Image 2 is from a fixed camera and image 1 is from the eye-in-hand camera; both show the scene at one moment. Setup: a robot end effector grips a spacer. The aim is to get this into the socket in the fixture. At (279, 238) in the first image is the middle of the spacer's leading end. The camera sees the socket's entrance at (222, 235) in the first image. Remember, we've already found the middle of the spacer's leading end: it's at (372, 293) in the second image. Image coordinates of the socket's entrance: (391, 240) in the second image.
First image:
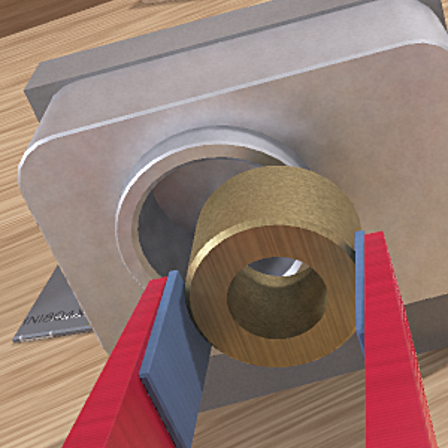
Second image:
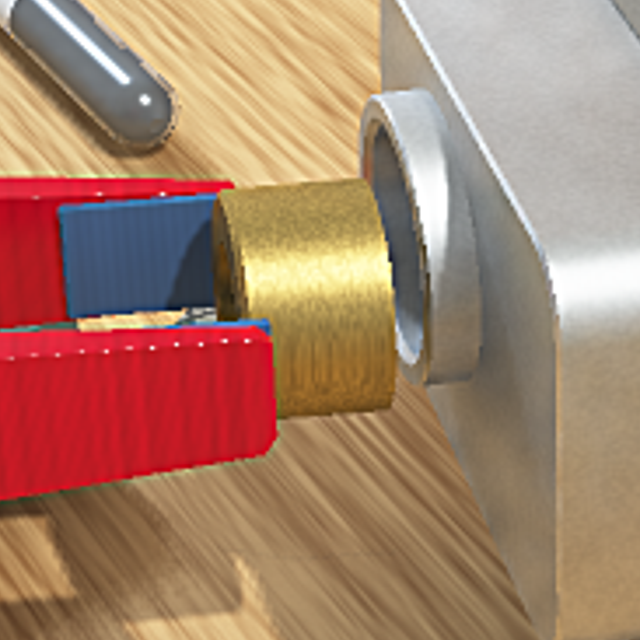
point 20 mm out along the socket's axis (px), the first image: (218, 306)
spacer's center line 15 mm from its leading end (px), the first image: (278, 291)
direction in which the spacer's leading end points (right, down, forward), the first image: [-0.09, -0.48, 0.87]
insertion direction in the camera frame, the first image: [-0.13, -0.50, 0.86]
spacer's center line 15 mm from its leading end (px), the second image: (244, 304)
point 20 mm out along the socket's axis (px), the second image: (226, 262)
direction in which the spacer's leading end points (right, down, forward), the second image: [1.00, -0.08, -0.02]
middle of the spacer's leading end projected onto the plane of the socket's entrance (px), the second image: (412, 288)
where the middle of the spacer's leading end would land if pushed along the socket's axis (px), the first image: (278, 224)
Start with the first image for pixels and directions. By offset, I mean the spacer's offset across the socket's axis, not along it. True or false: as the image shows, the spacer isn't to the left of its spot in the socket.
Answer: True
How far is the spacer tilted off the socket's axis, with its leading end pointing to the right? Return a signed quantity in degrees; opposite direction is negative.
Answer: 3
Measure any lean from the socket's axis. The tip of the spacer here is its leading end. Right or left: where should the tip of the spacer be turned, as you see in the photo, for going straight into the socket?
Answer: left
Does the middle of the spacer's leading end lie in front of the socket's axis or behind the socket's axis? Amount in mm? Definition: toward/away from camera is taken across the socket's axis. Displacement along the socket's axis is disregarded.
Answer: in front, 2.1 mm
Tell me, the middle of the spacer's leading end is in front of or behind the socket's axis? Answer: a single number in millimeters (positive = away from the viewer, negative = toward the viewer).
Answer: -2.1
